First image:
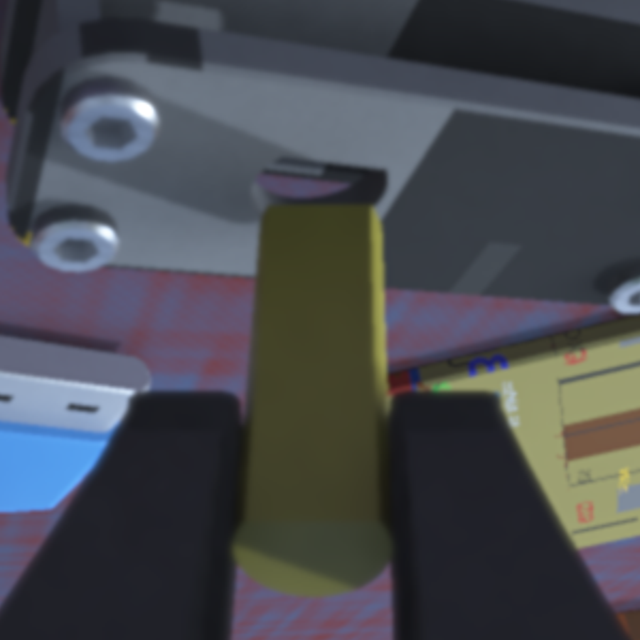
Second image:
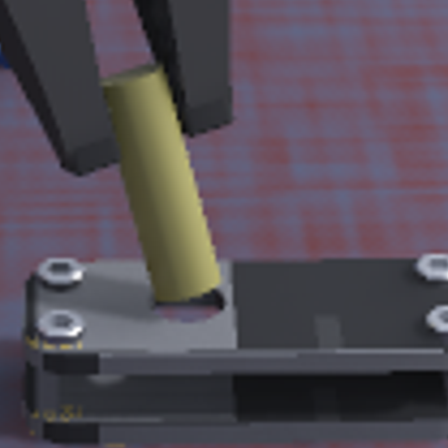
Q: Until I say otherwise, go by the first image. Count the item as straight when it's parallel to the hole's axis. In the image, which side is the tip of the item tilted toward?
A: Right
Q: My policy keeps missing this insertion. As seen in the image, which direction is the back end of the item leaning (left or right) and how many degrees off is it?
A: Left, 7 degrees
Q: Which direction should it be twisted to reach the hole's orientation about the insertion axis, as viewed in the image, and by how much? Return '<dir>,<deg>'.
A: clockwise,20
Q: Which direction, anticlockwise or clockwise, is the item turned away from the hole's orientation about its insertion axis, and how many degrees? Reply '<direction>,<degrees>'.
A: anticlockwise,20
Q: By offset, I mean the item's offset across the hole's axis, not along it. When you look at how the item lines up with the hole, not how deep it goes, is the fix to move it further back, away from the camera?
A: No
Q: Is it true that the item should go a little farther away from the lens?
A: No
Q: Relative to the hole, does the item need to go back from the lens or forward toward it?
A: Forward toward the lens, 1 mm.
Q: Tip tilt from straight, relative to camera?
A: 20° away from the camera.
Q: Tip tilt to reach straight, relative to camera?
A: 20° toward the camera.
